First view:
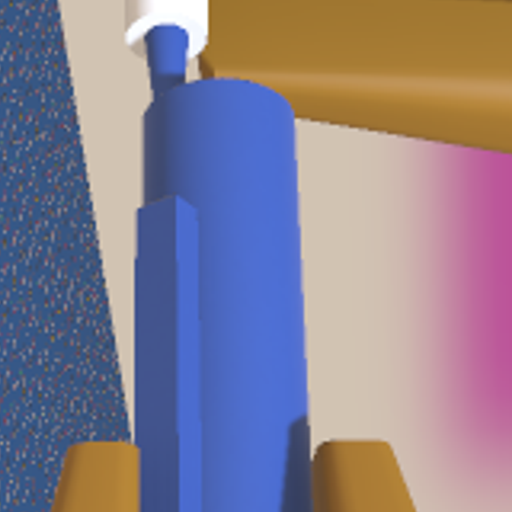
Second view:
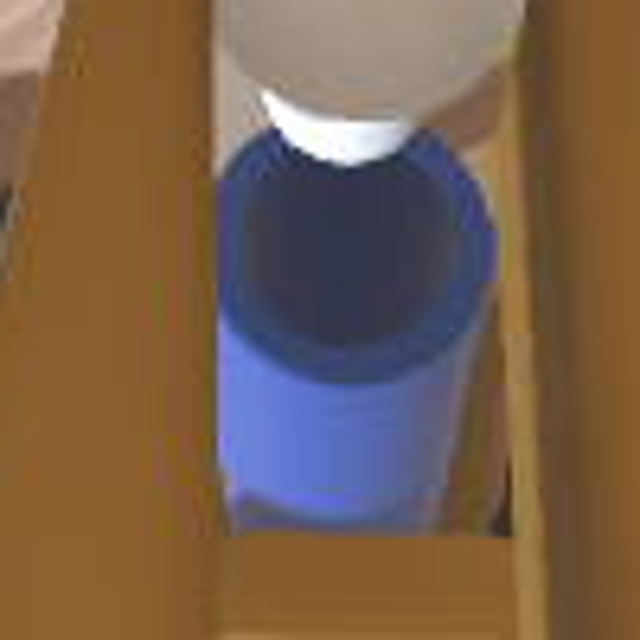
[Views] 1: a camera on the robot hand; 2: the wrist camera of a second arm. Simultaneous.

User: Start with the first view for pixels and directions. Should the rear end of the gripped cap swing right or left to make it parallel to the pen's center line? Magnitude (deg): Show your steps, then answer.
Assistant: Leading end at (218, 119)
30 mm back along its center line: (227, 502)
If it were straight, that would be at (232, 497)
The difference has a component of 5.5 px left
At about 15.06 px/mm, that's 5.5 / 15.06 = 0.4 mm
Its rear end leans asin(0.4 / 30) = 1° that way, so its leading end points right
Answer: right, 1°
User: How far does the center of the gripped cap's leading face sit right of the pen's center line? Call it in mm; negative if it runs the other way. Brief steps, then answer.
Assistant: Leading end at (218, 119), pen at (168, 111)
Gap along the axis ≈ 0.6 mm
Pushed straight on, it lands at (217, 113)
Its miss has a component of 49.8 px right
Scale that way ≈ 13.32 px/mm
Offset = 49.8 / 13.32 = 3.7 mm
Answer: 3.7
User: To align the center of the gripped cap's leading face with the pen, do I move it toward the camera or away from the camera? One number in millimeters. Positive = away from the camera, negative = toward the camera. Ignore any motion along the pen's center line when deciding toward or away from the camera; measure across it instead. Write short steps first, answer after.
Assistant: The first view: leading end at (218, 119), pen at (168, 111)
The second view: leading end at (346, 241), pen at (338, 145)
Let g be the gap along the axis, d the offset away from the first view's camera, and s the offset to the right in the first view
s ≈ 3.7 mm
In the first view it looks 0.7 mm out along the axis: 0.82 g + 0.58 d - 0.01 s = 0.7
In the second view it looks 0.8 mm across the axis (right is positive): 0.99 d + 0.11 s = 0.8
Solving: g = 0.6 mm, d = 0.4 mm
Answer: -0.4
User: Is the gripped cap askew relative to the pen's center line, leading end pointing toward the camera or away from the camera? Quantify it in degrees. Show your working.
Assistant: Leading end at (218, 119)
30 mm back along its center line: (227, 502)
If it were straight, that would be at (232, 497)
The difference has a component of 4.6 px away from the camera
At about 5.07 px/mm, that's 4.6 / 5.07 = 0.9 mm
Its rear end leans asin(0.9 / 30) = 2° that way, so its leading end points toward the camera
Answer: toward, 2°
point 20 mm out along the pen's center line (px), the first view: (173, 352)
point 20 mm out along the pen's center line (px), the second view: (318, 294)
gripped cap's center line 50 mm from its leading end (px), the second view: (330, 512)
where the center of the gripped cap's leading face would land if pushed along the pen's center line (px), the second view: (347, 236)
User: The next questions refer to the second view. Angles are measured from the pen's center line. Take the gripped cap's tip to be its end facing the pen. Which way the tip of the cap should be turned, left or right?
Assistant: It should be turned to the right.
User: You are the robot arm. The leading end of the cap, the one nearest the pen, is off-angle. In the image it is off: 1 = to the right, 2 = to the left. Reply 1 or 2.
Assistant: 2
